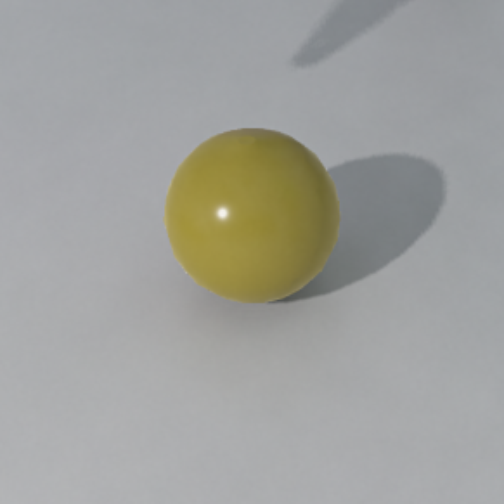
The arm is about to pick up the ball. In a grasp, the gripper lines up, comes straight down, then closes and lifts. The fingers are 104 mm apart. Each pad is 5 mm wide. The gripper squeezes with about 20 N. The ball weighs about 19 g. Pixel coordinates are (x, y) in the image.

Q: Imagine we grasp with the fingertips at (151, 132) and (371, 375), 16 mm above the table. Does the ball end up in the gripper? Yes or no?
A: Yes
